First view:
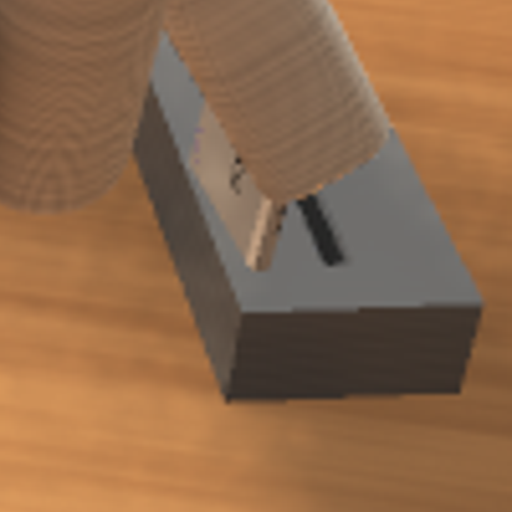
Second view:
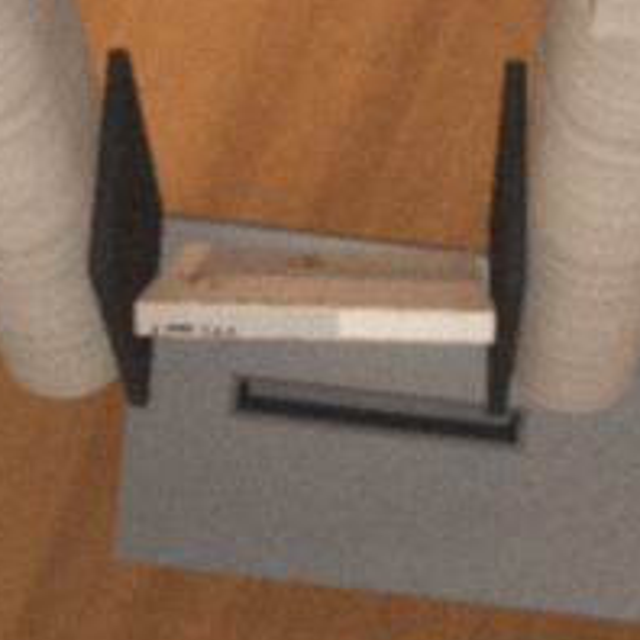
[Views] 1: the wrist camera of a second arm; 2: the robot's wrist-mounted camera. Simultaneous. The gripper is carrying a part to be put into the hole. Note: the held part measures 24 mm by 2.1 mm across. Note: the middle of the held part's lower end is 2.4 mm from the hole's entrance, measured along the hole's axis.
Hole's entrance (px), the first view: x=311, y=203
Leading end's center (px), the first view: x=227, y=217
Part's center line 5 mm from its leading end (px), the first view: x=236, y=183
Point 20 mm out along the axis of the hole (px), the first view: x=339, y=68
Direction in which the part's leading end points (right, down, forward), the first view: [-0.13, 0.77, 0.62]
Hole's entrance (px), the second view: x=378, y=413
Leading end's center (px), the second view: x=328, y=260
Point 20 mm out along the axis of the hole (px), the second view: x=373, y=447
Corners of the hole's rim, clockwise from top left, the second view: x=238, y=380, x=520, y=414, x=516, y=445, x=235, y=411
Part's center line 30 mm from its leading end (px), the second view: x=316, y=318
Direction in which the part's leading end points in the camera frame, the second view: [-0.02, -0.31, 0.95]
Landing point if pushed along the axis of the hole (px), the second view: x=330, y=258
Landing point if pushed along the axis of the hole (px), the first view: x=224, y=233

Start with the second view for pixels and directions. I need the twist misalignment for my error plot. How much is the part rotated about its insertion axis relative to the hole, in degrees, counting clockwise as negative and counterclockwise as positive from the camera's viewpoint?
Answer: 5°

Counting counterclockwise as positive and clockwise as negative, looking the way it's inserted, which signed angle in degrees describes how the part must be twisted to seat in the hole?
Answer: -5°

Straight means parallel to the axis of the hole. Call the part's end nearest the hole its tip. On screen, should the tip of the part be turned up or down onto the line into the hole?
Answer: down

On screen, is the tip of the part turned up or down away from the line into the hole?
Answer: up

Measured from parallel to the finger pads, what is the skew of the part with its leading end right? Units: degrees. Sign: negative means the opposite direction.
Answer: -1

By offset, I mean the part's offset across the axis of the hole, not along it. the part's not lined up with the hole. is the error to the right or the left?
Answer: to the left

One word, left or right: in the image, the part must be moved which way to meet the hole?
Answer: right

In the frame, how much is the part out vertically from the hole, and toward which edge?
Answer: 13.3 mm, toward the top edge
